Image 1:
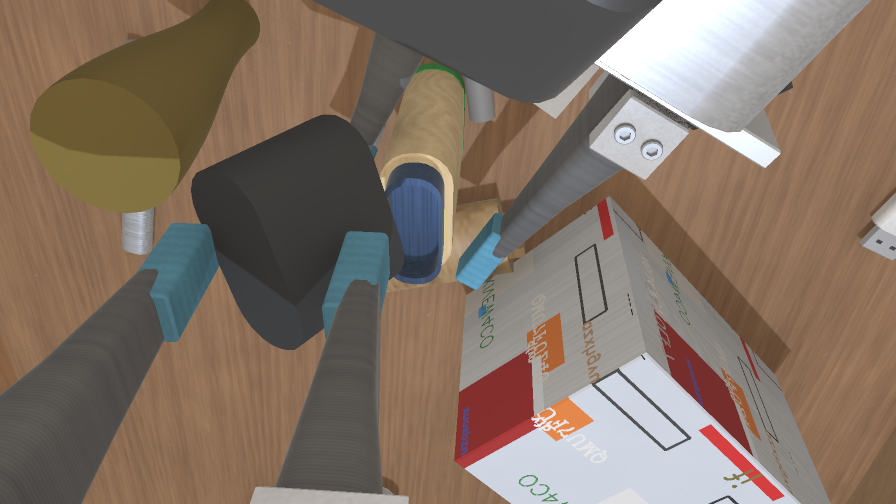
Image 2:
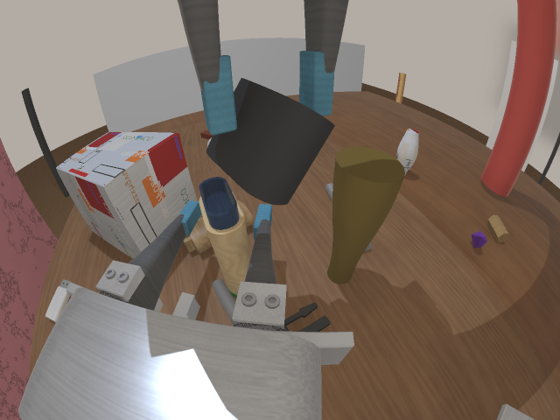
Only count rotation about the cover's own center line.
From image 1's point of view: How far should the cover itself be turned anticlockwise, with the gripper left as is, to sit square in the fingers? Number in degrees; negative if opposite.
-21
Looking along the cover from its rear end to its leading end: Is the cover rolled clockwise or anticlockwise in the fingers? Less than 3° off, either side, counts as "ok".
Anticlockwise
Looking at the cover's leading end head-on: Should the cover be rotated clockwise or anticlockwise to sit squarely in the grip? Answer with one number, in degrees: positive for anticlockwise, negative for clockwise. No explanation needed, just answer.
+21
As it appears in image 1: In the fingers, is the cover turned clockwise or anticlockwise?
Anticlockwise
